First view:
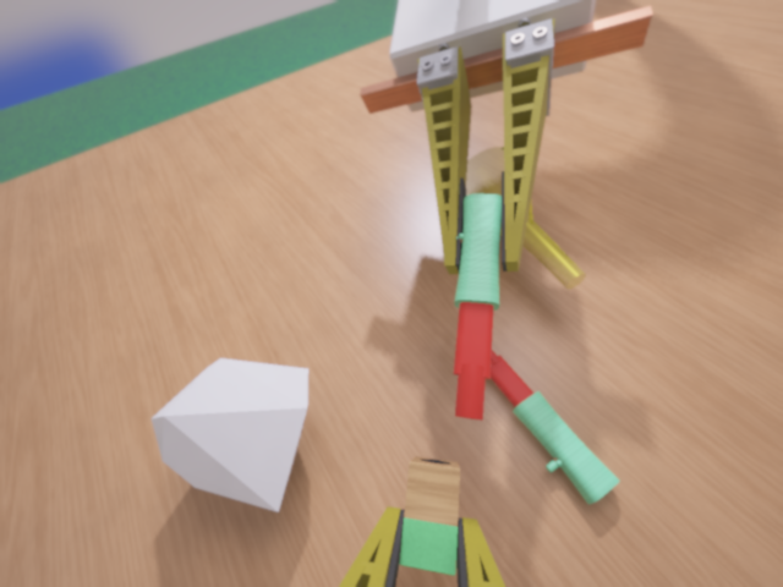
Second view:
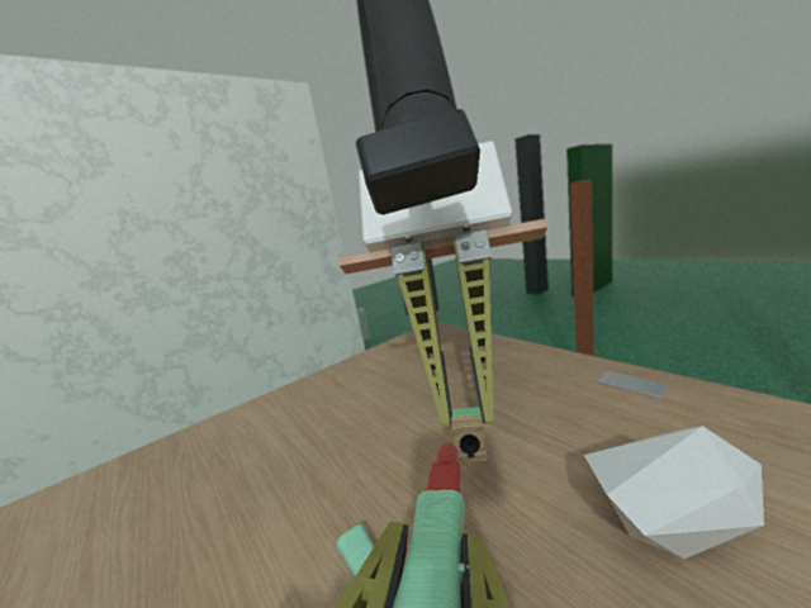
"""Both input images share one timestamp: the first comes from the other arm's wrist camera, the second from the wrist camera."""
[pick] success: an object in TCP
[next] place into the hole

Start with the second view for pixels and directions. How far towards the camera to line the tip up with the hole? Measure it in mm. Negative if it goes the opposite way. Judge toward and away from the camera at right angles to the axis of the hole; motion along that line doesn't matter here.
-2.1
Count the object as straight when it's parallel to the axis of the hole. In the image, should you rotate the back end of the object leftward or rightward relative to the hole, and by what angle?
Rightward, 1.6°
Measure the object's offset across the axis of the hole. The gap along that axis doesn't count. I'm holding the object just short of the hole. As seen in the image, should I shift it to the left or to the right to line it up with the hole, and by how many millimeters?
To the right, 9.4 mm
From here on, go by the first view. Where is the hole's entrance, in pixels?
[435, 461]
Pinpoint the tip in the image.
[468, 418]
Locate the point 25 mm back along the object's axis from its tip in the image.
[474, 337]
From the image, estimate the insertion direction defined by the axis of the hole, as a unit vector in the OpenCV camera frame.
[-0.11, 0.93, -0.35]
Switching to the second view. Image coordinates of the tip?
[447, 452]
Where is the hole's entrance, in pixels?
[469, 444]
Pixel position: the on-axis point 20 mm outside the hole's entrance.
[471, 466]
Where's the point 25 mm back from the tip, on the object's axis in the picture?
[443, 486]
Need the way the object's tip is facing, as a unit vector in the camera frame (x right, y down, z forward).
[0.15, -0.04, 0.99]
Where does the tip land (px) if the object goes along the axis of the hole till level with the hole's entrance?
[448, 438]
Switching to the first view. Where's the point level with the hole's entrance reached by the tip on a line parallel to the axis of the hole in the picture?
[466, 467]
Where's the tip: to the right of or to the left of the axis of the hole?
right
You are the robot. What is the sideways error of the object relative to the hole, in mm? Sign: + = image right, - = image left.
+9.1 mm
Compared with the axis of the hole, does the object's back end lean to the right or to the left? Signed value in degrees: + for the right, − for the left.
1.7
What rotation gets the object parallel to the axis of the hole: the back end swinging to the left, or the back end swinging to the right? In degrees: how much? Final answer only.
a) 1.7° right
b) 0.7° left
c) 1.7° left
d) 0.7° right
c
